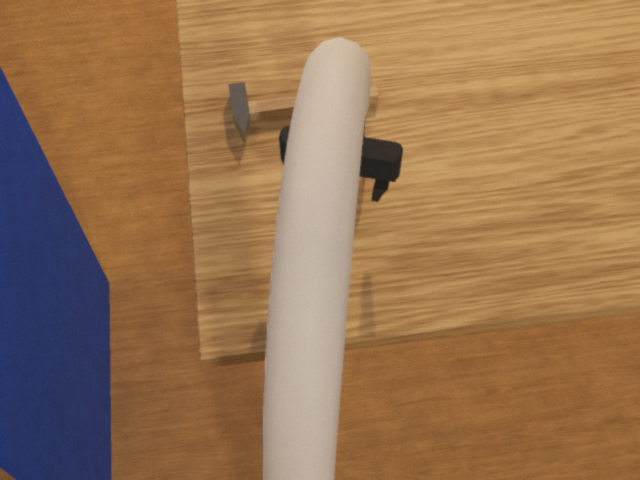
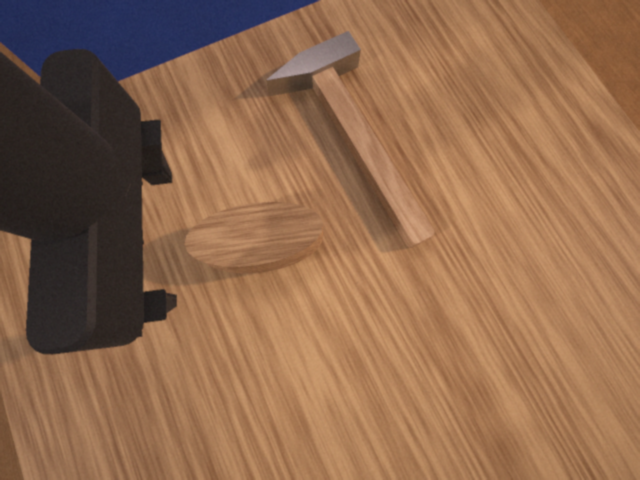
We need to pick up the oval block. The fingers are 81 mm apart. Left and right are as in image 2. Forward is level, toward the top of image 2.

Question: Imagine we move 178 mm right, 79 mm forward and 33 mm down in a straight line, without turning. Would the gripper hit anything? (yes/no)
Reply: yes
